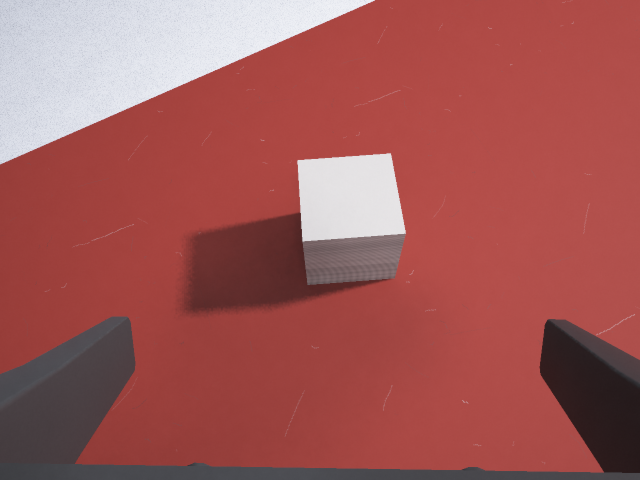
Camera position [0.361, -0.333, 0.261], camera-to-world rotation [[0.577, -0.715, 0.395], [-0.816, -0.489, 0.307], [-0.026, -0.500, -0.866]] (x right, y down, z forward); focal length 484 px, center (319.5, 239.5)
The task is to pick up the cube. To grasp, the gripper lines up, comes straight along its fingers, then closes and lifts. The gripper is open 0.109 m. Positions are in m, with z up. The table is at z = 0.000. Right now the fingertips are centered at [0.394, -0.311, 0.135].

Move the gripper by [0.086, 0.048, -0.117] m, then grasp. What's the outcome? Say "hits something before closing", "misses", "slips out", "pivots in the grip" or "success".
success
